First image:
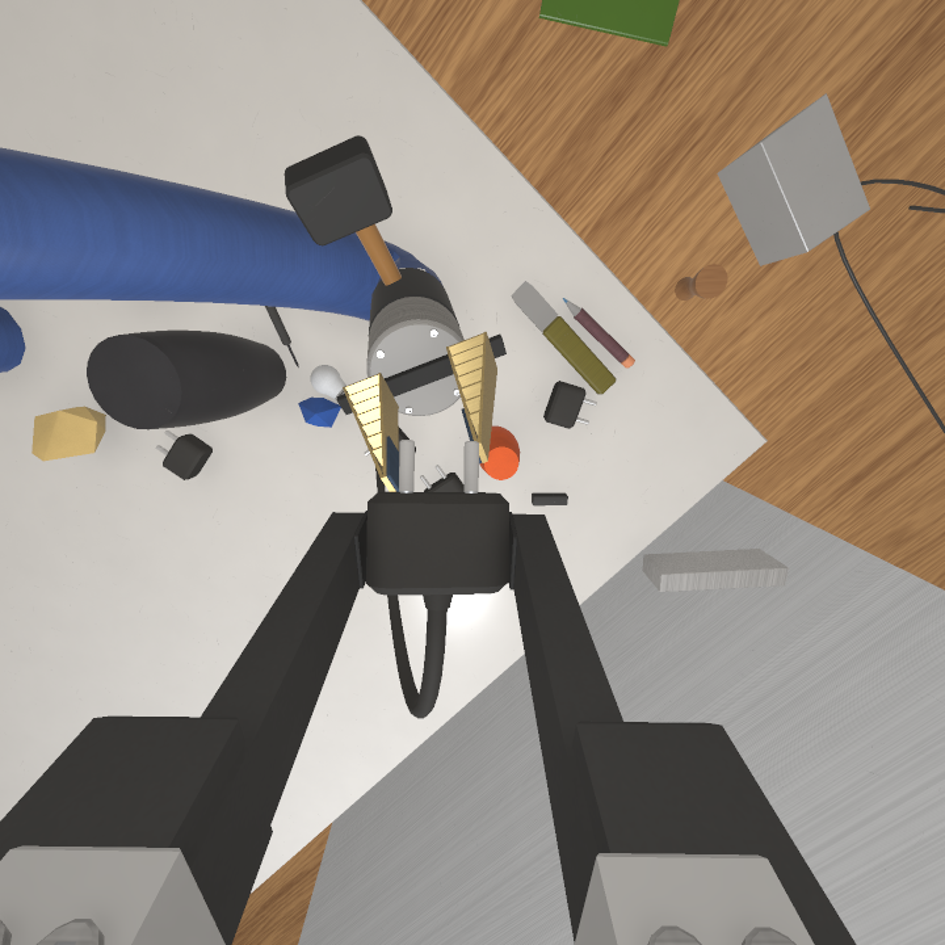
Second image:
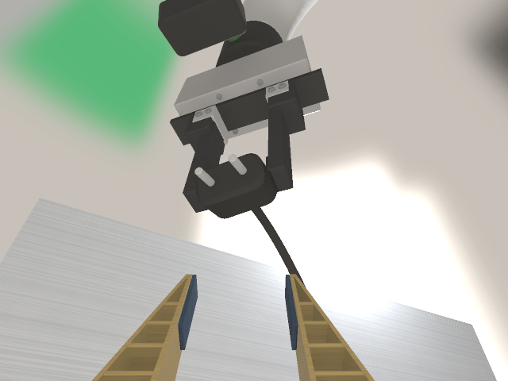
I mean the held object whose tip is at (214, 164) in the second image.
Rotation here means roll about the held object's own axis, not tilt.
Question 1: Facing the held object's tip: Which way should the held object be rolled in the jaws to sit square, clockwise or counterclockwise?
clockwise
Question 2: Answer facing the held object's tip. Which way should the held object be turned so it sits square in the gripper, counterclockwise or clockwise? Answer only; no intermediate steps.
clockwise
